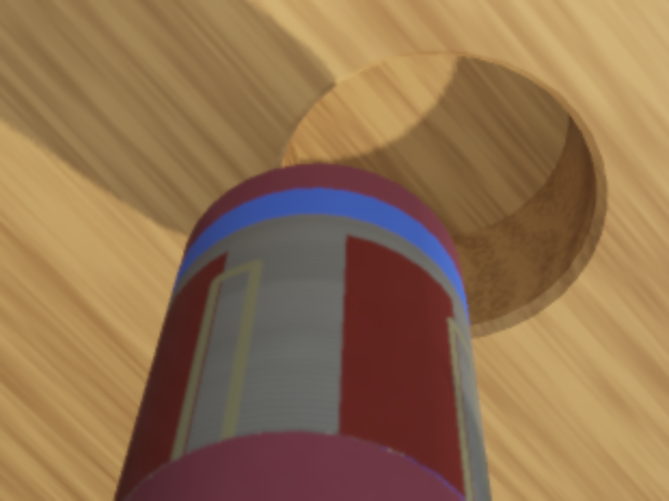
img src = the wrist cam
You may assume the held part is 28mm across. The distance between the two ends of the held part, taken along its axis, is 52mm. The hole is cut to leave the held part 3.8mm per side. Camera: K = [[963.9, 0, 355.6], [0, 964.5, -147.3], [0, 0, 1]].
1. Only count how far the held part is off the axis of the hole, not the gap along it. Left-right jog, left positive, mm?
-12 mm
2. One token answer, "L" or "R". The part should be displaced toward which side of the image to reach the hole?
R
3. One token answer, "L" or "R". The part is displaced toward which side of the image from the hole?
L
